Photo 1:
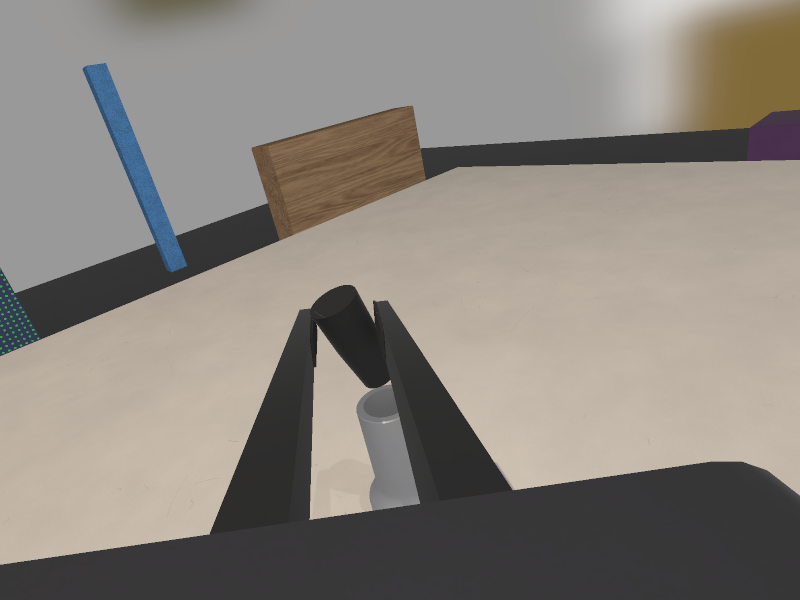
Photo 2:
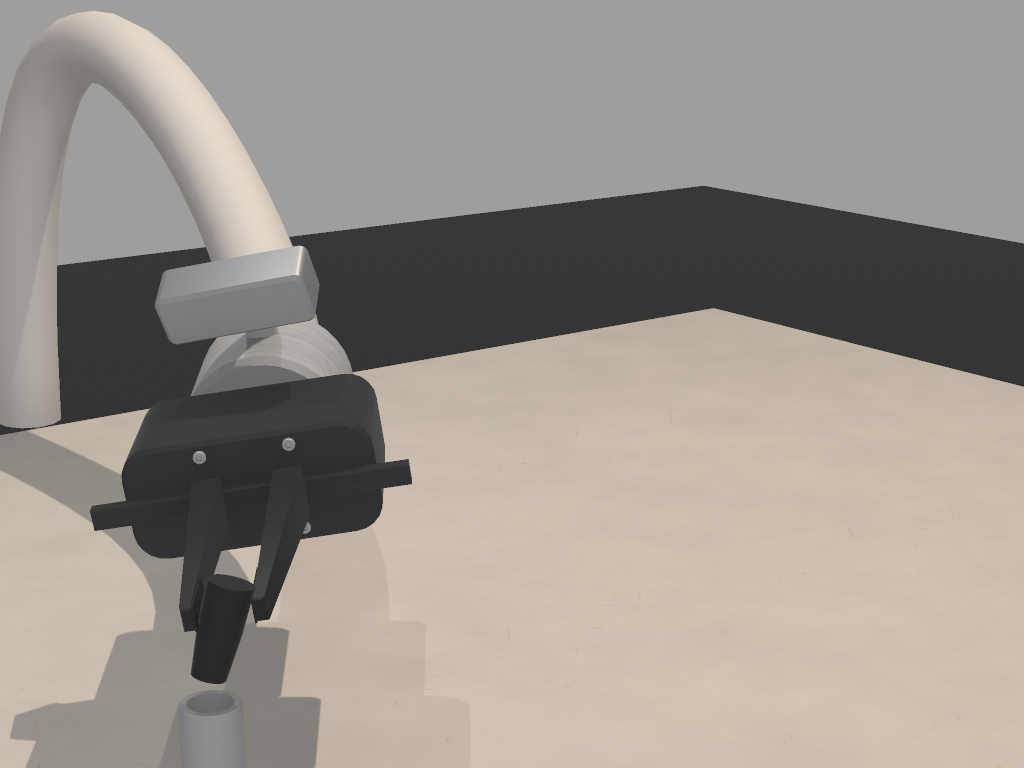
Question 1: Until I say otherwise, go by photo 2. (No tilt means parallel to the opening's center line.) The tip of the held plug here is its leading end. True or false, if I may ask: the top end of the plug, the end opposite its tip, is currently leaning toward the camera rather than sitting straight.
False

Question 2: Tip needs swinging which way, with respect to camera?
Away from the camera.

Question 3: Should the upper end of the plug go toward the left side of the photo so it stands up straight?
Yes

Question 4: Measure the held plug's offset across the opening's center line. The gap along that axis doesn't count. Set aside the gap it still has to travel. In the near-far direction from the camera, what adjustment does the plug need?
Move it farther from the camera.
